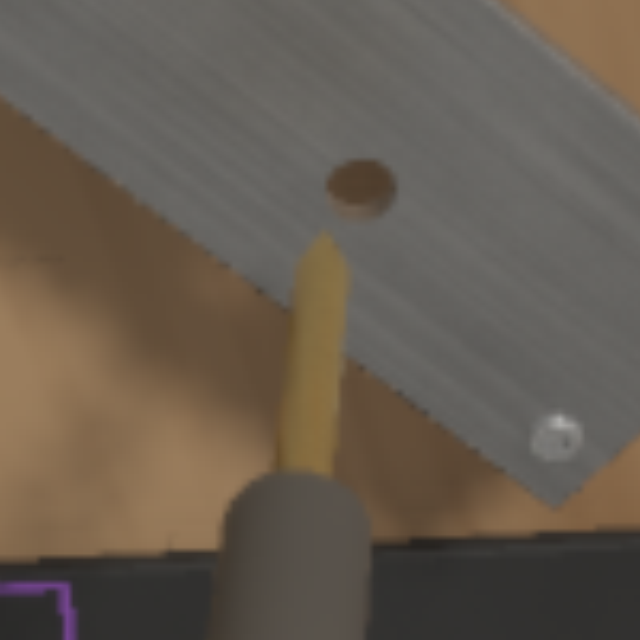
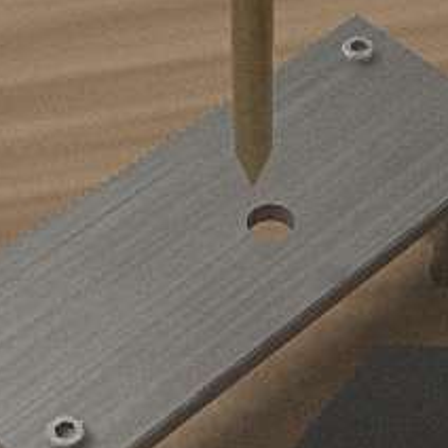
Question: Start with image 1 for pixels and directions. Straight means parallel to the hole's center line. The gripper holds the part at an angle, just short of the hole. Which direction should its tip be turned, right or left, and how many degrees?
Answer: Left, 6 degrees

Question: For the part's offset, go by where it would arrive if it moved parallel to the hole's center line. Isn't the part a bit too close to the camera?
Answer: Yes

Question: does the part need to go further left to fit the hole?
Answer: no

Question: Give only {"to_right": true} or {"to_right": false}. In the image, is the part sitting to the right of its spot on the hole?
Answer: {"to_right": false}
